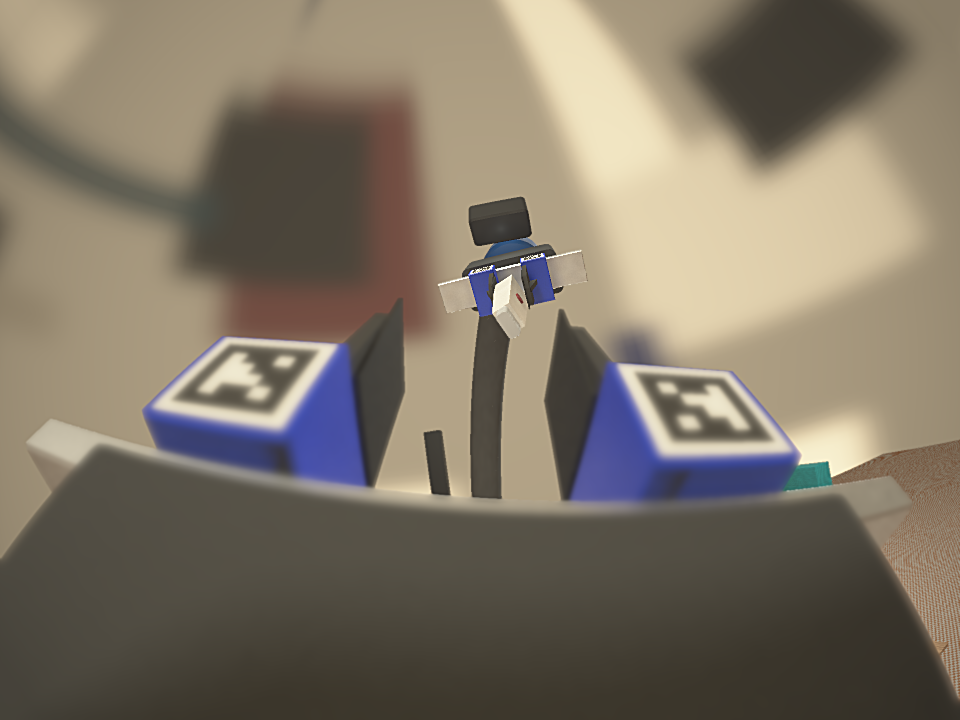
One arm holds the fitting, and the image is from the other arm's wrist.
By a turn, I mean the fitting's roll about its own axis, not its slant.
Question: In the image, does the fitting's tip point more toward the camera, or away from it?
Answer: toward
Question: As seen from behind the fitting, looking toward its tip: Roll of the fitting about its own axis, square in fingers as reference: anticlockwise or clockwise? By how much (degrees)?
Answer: clockwise, 19.9°
